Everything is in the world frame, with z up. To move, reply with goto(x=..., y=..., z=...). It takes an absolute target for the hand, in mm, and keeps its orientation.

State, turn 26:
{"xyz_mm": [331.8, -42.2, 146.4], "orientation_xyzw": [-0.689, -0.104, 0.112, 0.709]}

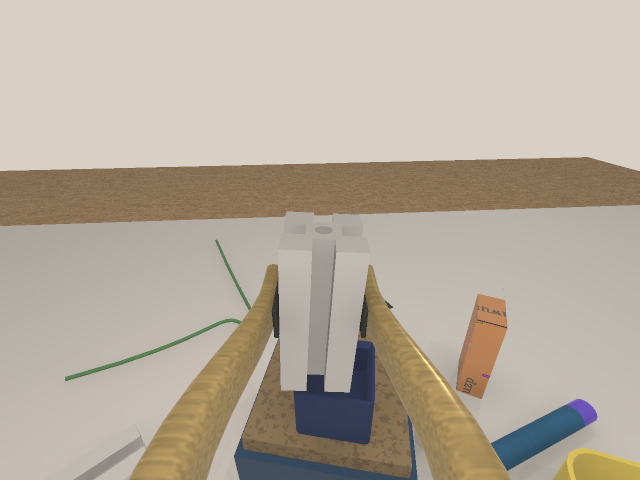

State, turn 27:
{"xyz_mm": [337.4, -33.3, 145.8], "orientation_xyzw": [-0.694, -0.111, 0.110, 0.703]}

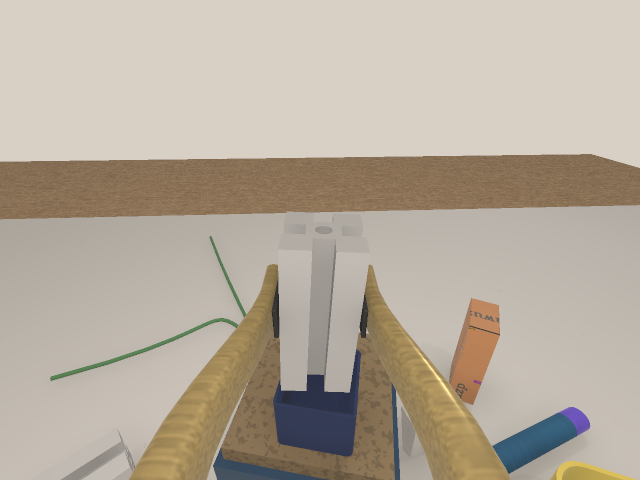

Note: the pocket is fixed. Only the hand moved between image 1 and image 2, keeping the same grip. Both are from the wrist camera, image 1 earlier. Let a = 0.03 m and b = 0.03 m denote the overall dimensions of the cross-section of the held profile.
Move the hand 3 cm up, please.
goto(x=337.4, y=-33.3, z=175.8)
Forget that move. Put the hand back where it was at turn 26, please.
goto(x=331.8, y=-42.2, z=146.4)
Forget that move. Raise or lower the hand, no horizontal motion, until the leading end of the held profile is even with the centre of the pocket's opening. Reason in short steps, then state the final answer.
Now at [337.4, -33.3, 145.8]
Move by [0.0, 0.0, -8.5]
x: 337.4 + 0.0 = 337.4
y: -33.3 + 0.0 = -33.3
z: 145.8 - 8.5 = 137.3
=> goto(x=337.4, y=-33.3, z=137.3)
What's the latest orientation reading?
[-0.694, -0.111, 0.110, 0.703]
